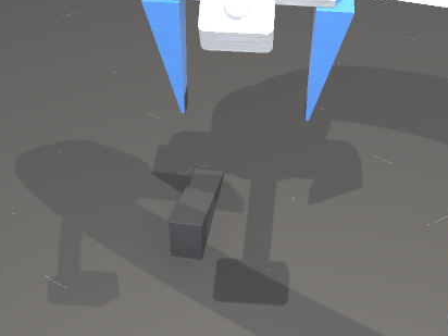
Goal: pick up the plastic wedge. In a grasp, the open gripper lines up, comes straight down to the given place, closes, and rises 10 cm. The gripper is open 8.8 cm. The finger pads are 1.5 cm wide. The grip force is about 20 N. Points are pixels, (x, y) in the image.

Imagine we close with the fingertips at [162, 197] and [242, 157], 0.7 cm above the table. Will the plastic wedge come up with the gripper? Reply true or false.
false
